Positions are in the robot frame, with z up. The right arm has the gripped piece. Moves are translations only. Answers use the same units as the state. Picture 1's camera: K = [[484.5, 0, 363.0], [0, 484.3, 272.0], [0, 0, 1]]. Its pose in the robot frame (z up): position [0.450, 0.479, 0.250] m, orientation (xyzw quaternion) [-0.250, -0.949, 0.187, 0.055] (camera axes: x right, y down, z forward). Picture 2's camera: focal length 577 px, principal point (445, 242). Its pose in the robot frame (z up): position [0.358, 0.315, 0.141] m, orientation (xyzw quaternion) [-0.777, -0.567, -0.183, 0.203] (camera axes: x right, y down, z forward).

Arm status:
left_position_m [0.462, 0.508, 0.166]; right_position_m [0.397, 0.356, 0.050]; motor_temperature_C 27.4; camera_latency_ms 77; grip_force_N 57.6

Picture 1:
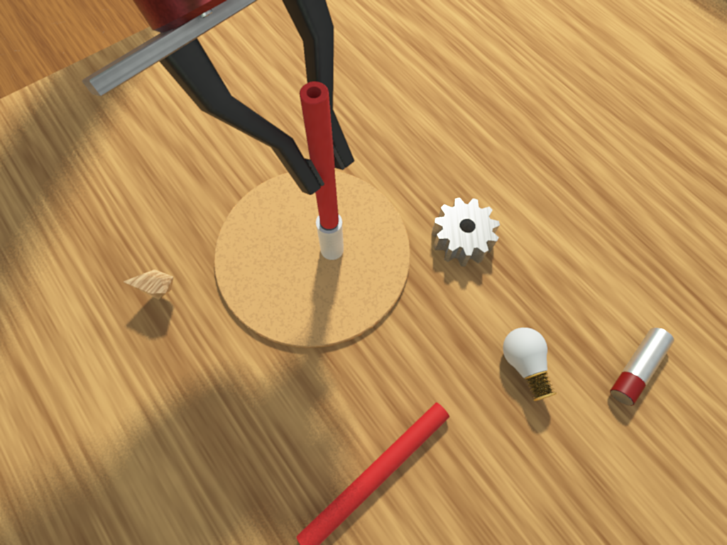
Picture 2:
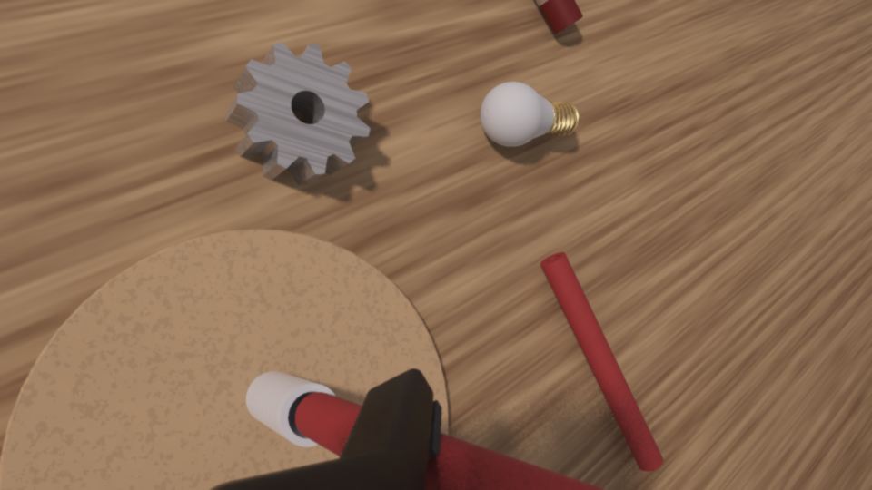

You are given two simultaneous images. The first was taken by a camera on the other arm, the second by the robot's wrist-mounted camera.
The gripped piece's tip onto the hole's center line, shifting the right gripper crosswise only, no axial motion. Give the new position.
[0.397, 0.355, 0.050]
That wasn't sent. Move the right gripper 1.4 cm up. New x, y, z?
[0.397, 0.356, 0.064]
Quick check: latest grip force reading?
57.6 N
